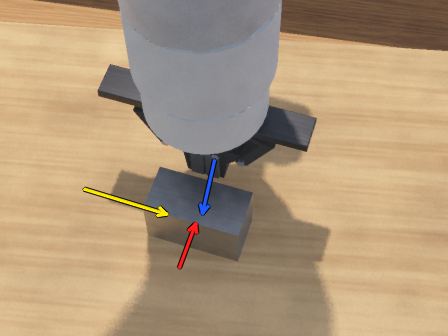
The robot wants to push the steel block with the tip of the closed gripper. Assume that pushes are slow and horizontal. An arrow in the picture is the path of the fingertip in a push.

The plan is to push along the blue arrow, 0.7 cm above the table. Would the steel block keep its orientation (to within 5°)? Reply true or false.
true

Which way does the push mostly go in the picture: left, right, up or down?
down

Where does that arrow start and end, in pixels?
From [214, 160] to [202, 213]
